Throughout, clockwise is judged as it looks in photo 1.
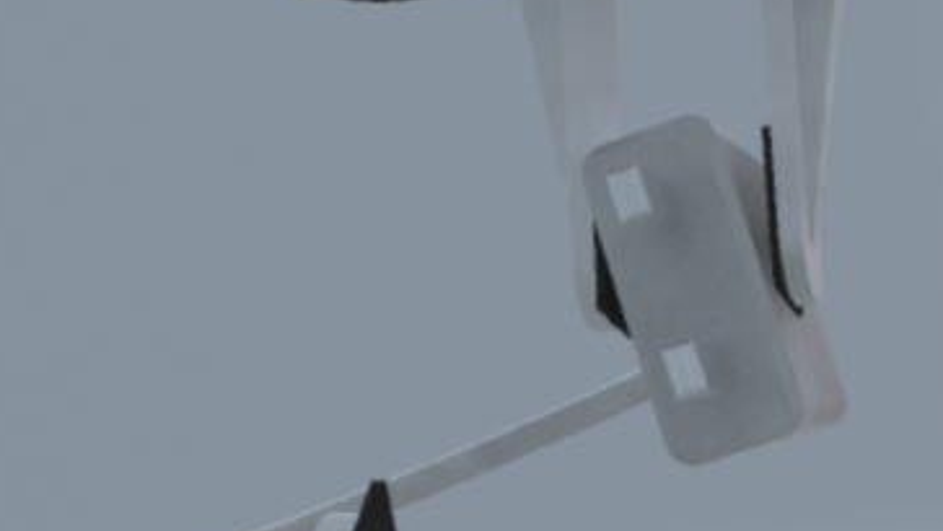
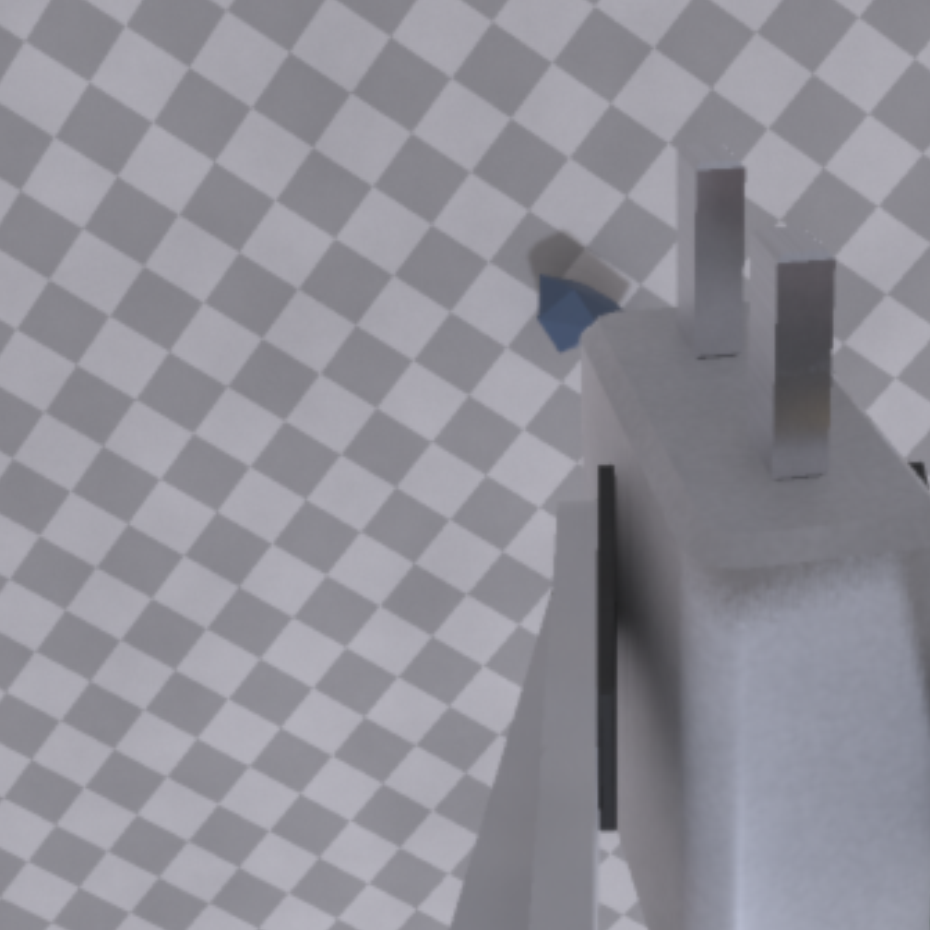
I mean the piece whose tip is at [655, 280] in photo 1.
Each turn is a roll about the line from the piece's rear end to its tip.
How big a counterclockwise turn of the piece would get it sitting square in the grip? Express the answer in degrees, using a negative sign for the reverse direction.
-11
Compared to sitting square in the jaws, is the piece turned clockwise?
no
